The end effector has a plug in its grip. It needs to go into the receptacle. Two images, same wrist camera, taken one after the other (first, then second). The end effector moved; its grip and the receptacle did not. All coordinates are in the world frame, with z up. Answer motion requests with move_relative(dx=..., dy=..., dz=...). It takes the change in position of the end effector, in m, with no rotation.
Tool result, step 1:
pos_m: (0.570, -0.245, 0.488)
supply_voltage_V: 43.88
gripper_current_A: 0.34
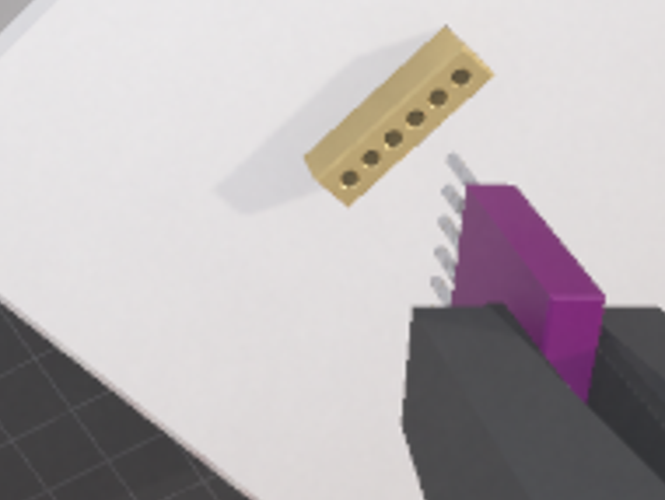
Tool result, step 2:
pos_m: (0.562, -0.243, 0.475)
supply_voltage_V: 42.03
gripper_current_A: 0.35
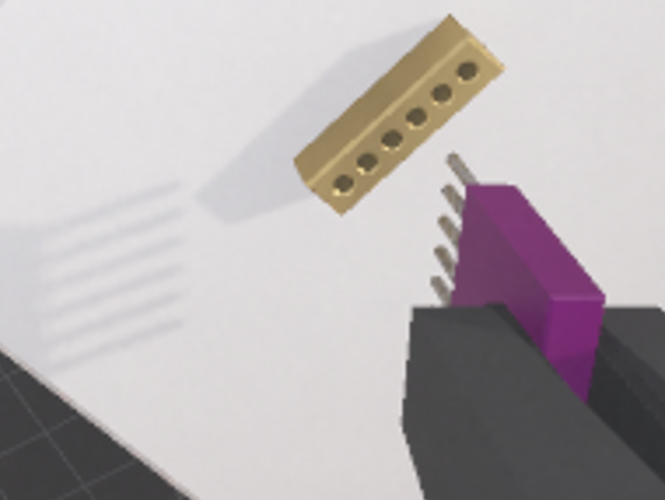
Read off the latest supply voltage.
42.03 V
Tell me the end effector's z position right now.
0.475 m
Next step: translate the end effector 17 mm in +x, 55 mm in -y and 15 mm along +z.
move_relative(dx=0.017, dy=-0.055, dz=0.015)
